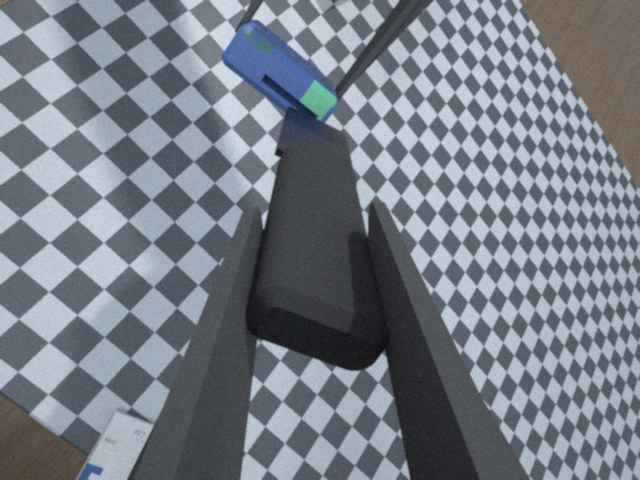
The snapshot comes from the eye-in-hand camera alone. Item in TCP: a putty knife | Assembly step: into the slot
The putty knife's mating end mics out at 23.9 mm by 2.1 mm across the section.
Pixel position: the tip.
[315, 120]
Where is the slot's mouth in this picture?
[290, 98]
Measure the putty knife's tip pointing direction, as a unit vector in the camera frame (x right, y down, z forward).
[-0.01, -0.48, 0.88]
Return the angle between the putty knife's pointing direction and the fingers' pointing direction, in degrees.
1
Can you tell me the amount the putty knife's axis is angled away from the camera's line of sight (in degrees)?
14
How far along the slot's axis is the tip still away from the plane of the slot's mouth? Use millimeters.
Can't tell exactly from nearly end-on: probably 0 to 10 mm. A look from the side would settle it.
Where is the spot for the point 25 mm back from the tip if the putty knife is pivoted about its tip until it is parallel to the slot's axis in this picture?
[317, 139]
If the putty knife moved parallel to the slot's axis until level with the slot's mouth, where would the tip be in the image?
[315, 119]
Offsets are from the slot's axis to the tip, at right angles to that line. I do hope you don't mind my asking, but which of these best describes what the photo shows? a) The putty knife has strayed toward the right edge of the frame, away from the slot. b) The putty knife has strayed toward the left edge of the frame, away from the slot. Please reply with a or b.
a
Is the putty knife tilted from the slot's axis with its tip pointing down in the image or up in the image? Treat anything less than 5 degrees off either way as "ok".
ok
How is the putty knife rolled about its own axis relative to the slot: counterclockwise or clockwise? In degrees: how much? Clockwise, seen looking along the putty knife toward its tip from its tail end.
12 degrees counterclockwise
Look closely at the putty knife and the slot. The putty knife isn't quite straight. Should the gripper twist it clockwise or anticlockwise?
clockwise
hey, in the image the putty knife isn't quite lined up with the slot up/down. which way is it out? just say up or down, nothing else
down
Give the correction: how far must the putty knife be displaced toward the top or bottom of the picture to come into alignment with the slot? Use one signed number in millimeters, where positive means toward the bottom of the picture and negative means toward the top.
-8 mm
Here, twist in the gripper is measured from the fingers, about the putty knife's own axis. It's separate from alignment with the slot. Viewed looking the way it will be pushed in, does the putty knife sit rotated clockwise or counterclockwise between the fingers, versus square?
clockwise
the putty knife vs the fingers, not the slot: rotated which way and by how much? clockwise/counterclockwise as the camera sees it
clockwise, 28°
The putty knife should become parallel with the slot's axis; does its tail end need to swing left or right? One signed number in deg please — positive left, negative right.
-1
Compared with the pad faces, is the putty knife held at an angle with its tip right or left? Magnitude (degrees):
1 degree right
